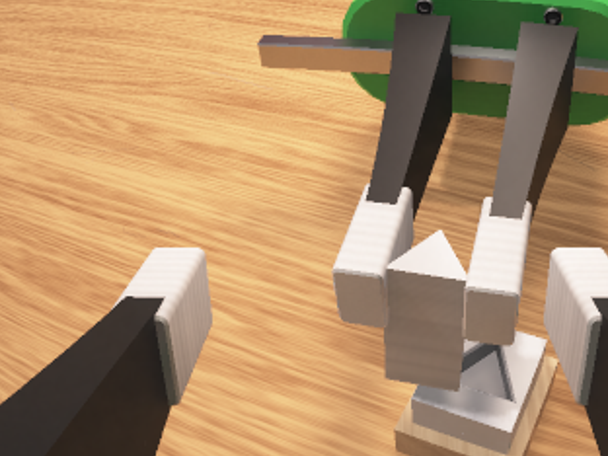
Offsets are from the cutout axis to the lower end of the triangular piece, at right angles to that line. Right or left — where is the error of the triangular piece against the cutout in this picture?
Left

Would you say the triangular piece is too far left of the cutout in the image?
Yes

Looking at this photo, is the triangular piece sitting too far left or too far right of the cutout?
It's sitting too far left.

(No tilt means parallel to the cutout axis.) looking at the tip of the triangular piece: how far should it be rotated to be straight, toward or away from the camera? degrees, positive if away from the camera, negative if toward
+7°

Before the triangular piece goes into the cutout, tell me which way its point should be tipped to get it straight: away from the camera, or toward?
Away

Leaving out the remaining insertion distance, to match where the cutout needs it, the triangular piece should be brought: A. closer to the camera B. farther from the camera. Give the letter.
B

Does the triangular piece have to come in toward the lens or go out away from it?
out

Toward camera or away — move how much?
3.0 mm away from the camera.

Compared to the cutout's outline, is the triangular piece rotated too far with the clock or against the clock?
against

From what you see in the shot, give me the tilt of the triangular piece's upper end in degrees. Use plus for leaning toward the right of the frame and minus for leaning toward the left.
3°

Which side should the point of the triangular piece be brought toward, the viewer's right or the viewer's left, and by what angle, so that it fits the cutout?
The viewer's right, 3°
